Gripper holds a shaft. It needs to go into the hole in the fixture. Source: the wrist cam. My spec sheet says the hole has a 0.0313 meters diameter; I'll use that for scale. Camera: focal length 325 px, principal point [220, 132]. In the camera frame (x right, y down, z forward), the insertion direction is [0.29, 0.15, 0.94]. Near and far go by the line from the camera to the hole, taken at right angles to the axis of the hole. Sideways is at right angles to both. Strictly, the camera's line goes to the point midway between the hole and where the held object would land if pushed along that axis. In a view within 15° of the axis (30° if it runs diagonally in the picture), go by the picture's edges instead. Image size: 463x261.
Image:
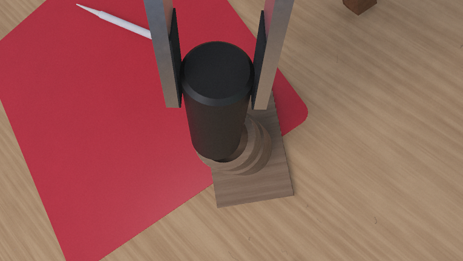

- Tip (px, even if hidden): [215, 137]
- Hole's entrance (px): [223, 137]
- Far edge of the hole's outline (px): [202, 127]
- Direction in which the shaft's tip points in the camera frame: [-0.02, 0.36, 0.93]
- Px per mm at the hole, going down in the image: 1.6
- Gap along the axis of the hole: 12.3 mm
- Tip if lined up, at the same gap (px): [217, 134]
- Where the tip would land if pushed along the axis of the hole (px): [221, 139]

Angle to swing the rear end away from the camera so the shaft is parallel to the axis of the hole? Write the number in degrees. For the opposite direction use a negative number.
+11

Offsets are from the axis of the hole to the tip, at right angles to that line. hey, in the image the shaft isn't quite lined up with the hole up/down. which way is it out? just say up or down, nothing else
down
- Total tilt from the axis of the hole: 22°
